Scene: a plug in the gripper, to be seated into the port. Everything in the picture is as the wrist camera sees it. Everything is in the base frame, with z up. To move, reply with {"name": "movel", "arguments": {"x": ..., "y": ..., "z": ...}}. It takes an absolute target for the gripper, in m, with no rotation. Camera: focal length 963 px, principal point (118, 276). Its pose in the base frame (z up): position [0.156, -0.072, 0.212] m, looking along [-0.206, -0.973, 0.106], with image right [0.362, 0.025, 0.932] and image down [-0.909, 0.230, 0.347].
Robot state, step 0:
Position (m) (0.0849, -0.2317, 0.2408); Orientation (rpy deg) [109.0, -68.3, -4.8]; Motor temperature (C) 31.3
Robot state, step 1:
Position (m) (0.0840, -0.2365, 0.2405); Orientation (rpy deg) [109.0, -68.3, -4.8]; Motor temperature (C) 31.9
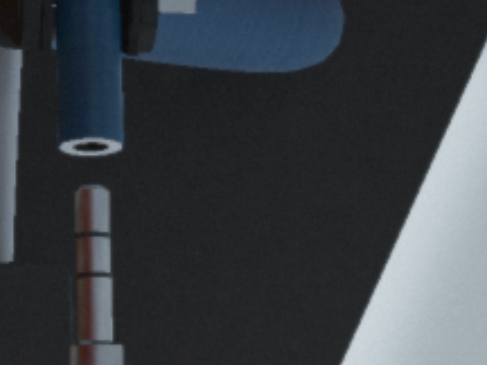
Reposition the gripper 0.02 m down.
{"name": "movel", "arguments": {"x": 0.0840, "y": -0.2365, "z": 0.2205}}
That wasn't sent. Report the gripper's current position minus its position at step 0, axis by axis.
(-0.0009, -0.0048, -0.0003)
